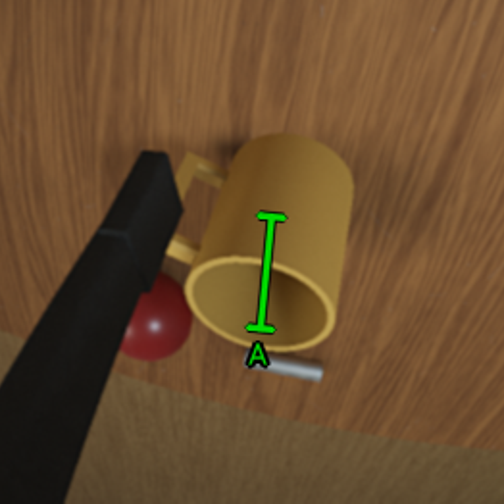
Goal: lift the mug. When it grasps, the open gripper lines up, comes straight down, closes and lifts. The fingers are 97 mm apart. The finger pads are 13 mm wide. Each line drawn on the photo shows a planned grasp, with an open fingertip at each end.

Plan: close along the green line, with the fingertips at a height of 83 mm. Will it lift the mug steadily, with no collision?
Yes.
